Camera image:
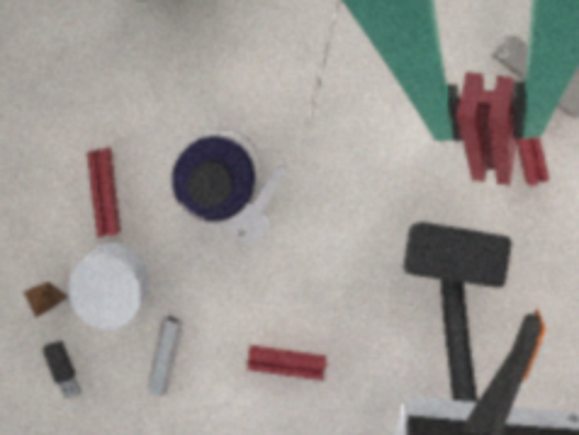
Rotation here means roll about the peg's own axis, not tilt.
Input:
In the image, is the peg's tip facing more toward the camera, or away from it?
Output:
Away

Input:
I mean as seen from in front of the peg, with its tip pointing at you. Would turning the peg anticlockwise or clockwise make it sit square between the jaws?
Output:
Clockwise
